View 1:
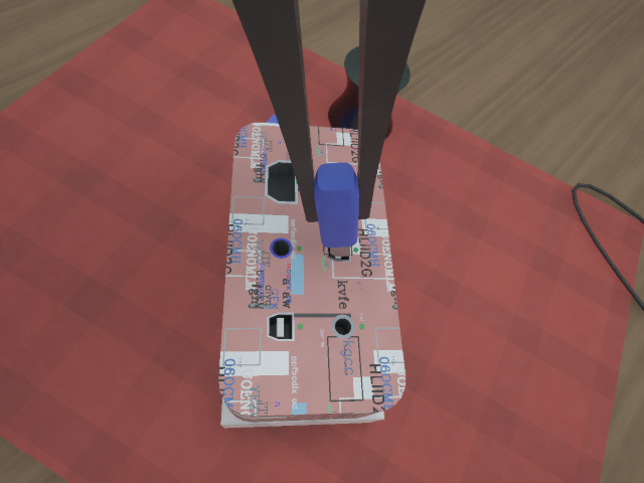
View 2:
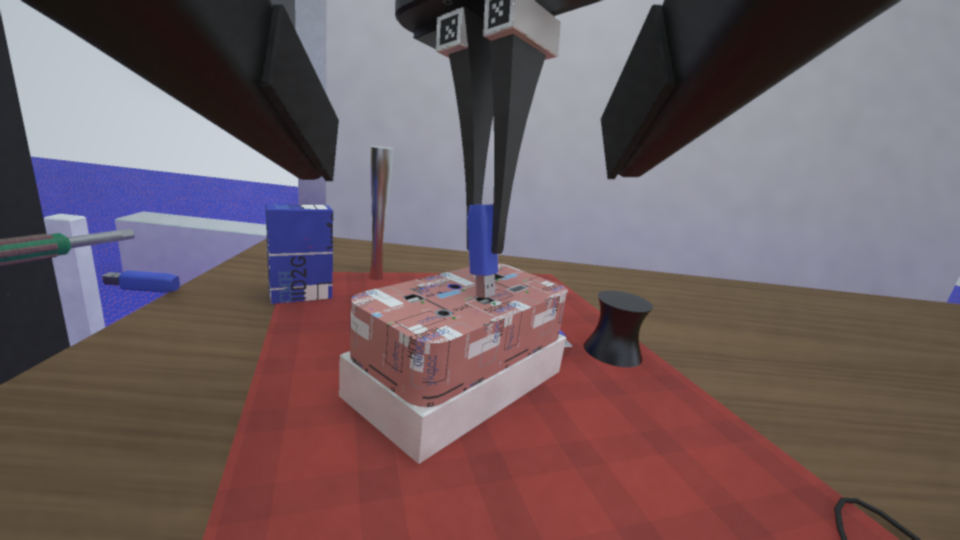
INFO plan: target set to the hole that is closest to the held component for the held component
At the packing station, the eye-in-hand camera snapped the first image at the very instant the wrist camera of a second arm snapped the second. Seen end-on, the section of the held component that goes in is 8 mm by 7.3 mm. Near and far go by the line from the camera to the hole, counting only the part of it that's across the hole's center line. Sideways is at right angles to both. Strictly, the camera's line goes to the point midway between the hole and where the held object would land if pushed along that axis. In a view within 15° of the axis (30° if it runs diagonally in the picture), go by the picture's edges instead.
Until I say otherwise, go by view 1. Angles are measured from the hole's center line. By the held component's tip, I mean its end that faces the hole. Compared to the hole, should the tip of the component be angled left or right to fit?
Left.
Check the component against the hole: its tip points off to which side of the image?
Right
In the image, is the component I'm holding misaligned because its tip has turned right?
Yes
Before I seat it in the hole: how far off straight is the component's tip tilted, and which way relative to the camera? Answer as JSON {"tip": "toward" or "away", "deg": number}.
{"tip": "away", "deg": 5}
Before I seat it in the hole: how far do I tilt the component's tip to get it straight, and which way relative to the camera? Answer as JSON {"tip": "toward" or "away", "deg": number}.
{"tip": "toward", "deg": 5}
